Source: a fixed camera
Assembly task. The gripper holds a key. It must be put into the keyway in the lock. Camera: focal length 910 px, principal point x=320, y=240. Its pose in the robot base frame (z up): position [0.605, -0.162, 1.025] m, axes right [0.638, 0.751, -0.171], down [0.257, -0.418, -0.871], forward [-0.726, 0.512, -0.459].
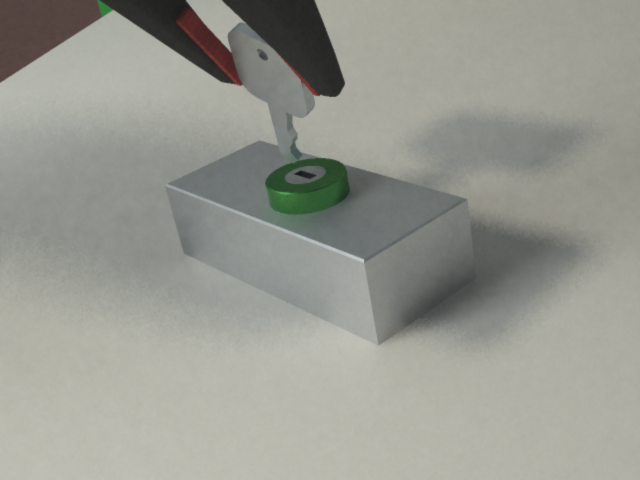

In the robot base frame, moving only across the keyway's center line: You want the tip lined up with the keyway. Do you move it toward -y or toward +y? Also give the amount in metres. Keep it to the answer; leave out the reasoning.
+y, 0.0035 m
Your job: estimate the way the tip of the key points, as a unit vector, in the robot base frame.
[-0.36, 0.28, -0.89]
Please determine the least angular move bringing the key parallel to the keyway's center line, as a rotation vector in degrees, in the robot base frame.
[-17, -21, 0]
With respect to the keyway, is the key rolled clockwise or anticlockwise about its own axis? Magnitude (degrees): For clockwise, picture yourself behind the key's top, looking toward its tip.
Anticlockwise, 6°
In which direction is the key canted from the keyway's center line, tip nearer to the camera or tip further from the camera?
Further
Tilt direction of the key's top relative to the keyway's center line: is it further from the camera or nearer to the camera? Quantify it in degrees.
Nearer, 27°
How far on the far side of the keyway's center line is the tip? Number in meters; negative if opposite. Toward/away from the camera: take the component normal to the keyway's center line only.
-0.0019
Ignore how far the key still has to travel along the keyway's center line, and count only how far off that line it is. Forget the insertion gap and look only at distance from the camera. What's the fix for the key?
Move it away from the camera.
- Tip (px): x=293, y=159
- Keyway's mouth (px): x=305, y=174
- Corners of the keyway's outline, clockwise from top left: x=293, y=174, x=301, y=170, x=317, y=175, x=309, y=179
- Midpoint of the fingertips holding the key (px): x=281, y=84
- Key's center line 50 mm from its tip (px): x=265, y=45
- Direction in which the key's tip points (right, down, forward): [0.13, 0.57, 0.81]
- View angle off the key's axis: 41°
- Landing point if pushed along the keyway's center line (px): x=297, y=178
